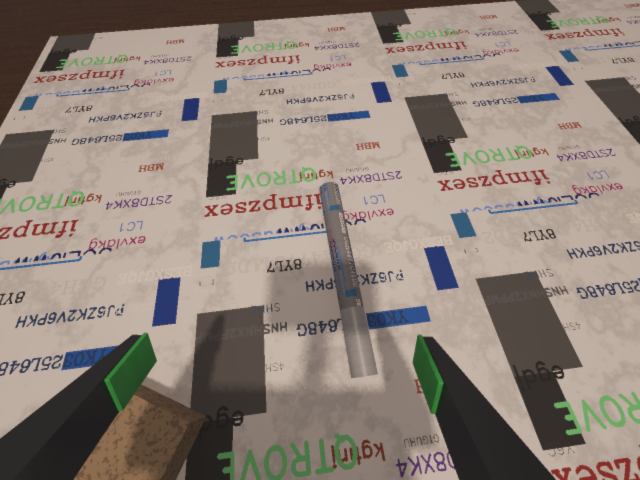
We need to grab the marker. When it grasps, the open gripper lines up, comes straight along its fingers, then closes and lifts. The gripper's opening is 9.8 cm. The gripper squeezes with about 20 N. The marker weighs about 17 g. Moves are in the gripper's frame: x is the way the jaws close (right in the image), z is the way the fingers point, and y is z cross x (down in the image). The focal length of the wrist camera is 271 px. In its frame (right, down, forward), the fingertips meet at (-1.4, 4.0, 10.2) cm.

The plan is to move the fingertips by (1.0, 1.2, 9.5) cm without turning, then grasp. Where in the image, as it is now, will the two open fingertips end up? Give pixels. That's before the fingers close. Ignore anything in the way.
(247, 258) and (385, 259)

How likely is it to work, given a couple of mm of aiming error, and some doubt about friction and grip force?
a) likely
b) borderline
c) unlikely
a

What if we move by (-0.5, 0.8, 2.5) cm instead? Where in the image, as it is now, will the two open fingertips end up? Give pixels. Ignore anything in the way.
(176, 319) and (384, 320)

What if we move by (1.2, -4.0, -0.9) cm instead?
(140, 263) and (485, 265)

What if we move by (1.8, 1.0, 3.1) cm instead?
(229, 314) and (428, 315)
